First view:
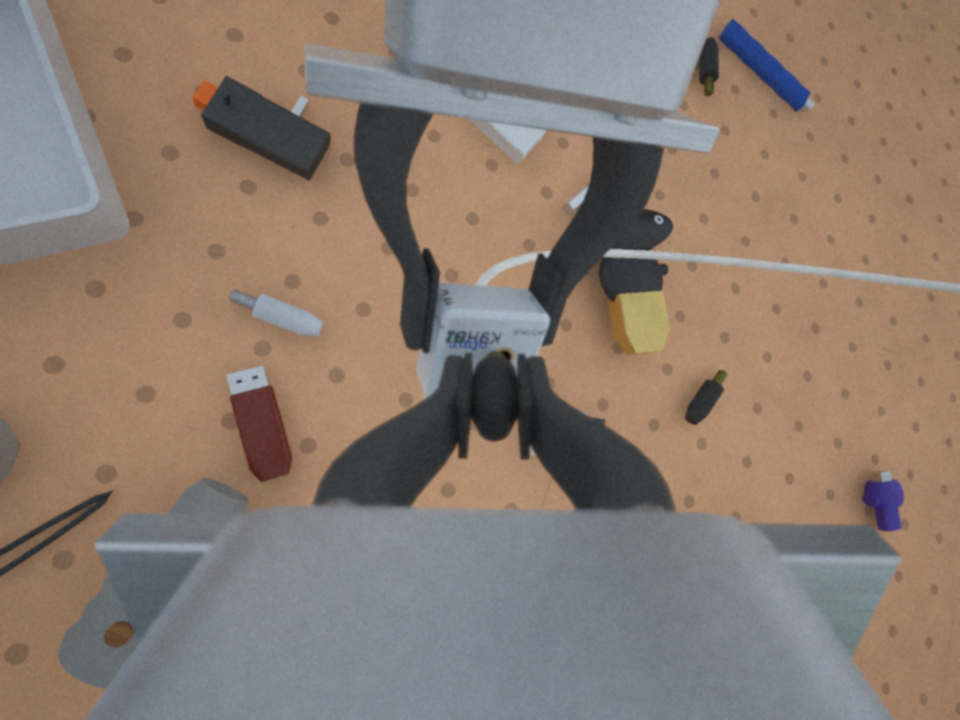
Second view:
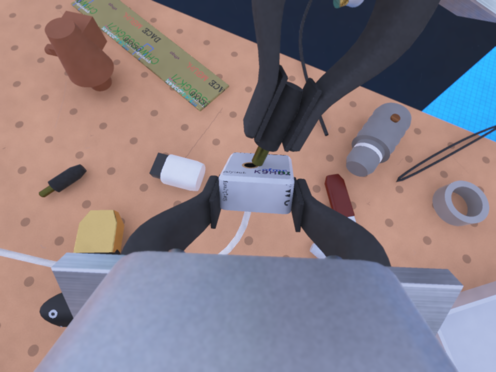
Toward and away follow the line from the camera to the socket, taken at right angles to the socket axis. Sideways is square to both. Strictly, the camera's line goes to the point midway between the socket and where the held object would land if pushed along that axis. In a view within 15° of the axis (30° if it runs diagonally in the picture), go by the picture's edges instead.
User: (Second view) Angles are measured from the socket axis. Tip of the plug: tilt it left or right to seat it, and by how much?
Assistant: Right by 20°
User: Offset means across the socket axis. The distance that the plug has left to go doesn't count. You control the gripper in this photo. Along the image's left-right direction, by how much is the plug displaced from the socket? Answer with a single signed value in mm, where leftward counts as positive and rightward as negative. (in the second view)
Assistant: -2.8 mm
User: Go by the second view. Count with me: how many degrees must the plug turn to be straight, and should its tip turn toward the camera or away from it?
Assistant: 12 degrees, toward the camera.
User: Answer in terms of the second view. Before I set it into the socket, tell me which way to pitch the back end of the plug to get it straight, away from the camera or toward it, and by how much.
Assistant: Away from the camera by 12°
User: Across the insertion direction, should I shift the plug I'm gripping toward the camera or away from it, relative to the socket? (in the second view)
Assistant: I should shift it away from the camera.
